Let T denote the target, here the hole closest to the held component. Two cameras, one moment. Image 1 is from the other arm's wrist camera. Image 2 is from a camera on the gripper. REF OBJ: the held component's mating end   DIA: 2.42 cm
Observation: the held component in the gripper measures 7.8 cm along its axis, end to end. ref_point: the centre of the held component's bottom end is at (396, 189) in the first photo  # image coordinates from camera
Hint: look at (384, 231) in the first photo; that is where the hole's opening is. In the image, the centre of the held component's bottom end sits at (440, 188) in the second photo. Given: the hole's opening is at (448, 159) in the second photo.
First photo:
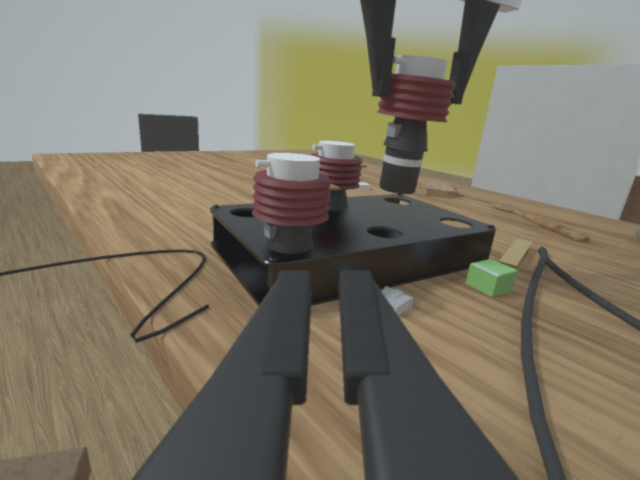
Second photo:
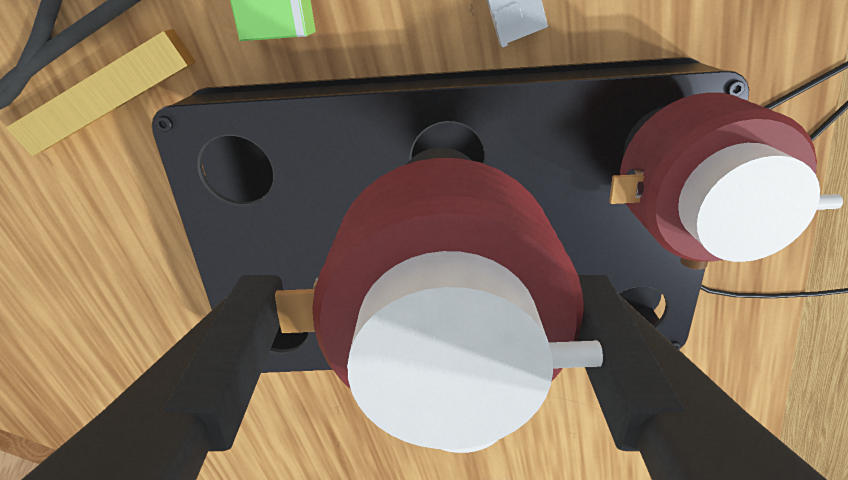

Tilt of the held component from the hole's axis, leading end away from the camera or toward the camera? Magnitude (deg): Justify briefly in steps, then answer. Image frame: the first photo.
If it were straight, the held component would be seen about 79° from end-on
It's seen about 77° from end-on
Its tail end leans 79 - 77 = 2° toward the camera, so its leading end points away from the camera
So: away, 2 degrees

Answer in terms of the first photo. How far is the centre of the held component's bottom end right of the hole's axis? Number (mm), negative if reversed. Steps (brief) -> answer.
Leading end at (396, 189), hole at (384, 231)
Gap along the axis ≈ 30.2 mm
Pushed straight in, it lands at (390, 232)
Its miss has a component of 5.6 px right
Scale that way ≈ 1.46 px/mm
Offset = 5.6 / 1.46 = 3.8 mm
So: 3.8

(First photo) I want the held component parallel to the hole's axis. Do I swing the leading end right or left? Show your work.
Leading end at (396, 189)
50 mm back along its center line: (412, 110)
If it were straight, that would be at (409, 109)
The difference has a component of 3.7 px right
At about 1.66 px/mm, that's 3.7 / 1.66 = 2.2 mm
Its tail end leans asin(2.2 / 50) = 3° that way, so its leading end points left
So: right

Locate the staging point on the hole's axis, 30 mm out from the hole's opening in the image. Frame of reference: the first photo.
(391, 189)

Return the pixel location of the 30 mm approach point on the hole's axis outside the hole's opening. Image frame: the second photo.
(452, 194)

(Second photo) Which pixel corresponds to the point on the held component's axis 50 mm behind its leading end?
(444, 274)

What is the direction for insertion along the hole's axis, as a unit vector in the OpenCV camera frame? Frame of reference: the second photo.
[0.00, -0.48, 0.88]

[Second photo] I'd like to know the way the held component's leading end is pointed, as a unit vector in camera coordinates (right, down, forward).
[0.01, -0.43, 0.90]

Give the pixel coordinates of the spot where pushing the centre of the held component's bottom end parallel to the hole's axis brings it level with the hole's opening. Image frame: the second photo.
(438, 154)
